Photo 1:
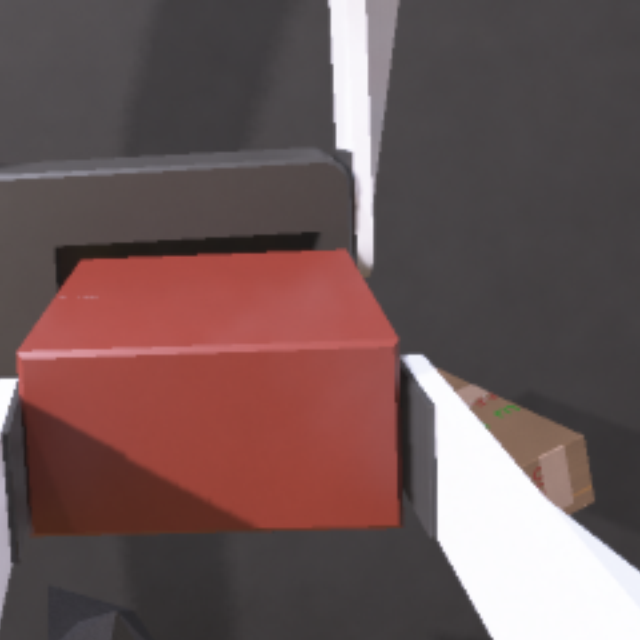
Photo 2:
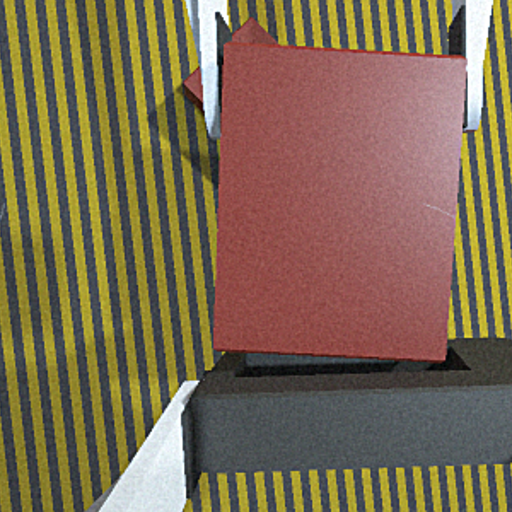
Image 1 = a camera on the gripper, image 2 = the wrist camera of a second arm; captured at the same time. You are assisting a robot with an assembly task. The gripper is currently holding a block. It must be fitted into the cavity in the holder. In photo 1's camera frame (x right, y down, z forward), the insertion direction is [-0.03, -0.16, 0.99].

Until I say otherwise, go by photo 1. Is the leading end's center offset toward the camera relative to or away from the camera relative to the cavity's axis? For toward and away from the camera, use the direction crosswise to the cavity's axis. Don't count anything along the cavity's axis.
Away

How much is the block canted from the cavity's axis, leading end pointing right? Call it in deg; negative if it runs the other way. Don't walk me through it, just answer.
4

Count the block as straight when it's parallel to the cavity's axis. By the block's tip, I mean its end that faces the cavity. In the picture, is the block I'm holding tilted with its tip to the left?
No

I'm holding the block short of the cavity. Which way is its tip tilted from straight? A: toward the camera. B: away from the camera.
B

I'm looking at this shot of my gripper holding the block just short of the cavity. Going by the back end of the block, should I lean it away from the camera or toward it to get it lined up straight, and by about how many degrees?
Away from the camera, 4°
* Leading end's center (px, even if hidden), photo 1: (215, 319)
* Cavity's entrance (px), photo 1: (191, 306)
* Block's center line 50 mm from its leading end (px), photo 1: (212, 399)
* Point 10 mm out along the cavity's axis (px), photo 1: (193, 320)
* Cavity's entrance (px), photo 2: (349, 360)
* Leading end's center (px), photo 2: (330, 344)
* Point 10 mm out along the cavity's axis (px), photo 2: (348, 319)
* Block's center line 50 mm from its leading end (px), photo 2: (341, 137)
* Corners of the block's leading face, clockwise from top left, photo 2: (233, 327), (426, 337), (441, 362), (217, 351)
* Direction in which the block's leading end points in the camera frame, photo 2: [-0.06, 0.99, 0.11]
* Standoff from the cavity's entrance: 0.4 cm
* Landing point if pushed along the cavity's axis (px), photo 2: (330, 359)
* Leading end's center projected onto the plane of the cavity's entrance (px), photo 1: (214, 314)

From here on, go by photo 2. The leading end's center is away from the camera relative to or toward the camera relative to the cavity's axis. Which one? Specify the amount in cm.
Away, 0.2 cm

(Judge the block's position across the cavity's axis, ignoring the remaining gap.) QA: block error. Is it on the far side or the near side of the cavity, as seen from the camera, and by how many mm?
Far side, 2 mm
